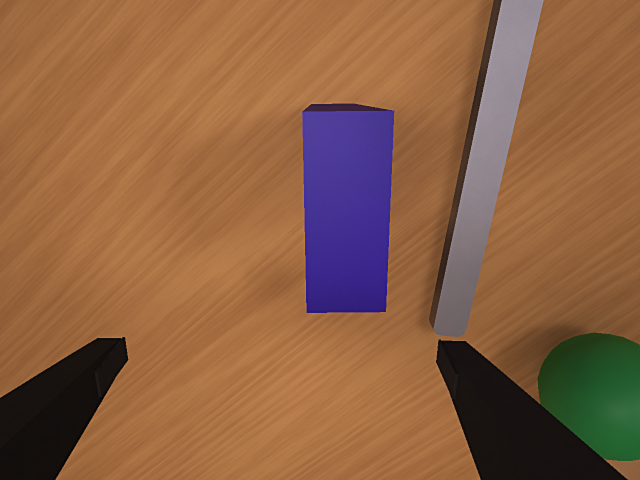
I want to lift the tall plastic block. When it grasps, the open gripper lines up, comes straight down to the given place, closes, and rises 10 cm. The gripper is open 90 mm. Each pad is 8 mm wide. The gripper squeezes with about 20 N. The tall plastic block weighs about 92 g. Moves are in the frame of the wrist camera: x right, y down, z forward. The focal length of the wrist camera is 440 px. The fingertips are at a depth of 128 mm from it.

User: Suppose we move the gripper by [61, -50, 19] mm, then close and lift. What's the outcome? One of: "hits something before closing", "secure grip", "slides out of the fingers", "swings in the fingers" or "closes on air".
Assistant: hits something before closing
